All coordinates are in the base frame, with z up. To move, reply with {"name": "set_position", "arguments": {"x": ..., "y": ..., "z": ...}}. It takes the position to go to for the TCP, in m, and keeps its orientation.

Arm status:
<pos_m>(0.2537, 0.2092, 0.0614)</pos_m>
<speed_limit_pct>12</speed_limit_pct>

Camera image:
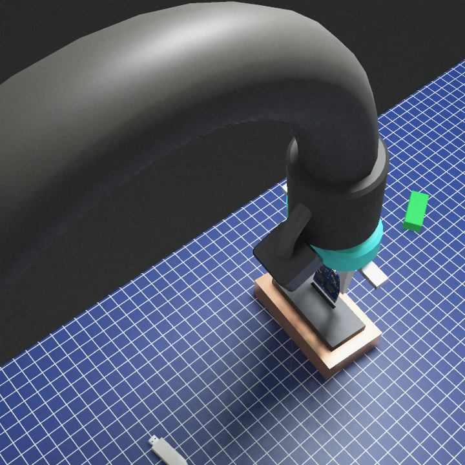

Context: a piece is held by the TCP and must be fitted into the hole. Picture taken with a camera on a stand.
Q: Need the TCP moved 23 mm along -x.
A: {"name": "set_position", "arguments": {"x": 0.2307, "y": 0.2092, "z": 0.0614}}
